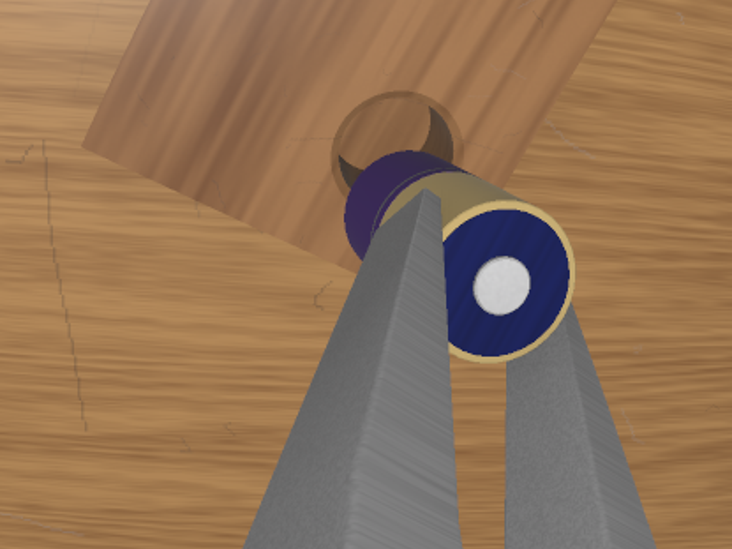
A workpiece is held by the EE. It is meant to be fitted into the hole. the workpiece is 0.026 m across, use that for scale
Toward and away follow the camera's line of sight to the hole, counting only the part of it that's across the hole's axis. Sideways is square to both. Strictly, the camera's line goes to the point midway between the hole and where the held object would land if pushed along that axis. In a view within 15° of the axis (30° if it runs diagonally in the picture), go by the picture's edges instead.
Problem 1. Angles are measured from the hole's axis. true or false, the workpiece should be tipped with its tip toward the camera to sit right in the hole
true
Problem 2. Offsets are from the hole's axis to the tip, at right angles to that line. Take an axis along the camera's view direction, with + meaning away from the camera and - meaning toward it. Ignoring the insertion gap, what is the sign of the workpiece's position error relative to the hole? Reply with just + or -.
+
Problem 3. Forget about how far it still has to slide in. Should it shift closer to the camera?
Yes
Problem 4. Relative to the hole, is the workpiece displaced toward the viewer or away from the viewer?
Away from the viewer
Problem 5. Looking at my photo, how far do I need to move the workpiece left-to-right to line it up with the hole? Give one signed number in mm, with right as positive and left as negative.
+4 mm
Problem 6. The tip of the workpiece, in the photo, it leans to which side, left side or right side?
left
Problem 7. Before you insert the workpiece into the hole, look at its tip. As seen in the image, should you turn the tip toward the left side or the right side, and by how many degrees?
The right side, 9 degrees
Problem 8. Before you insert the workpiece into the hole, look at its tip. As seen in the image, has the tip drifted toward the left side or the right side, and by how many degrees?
The left side, 9 degrees
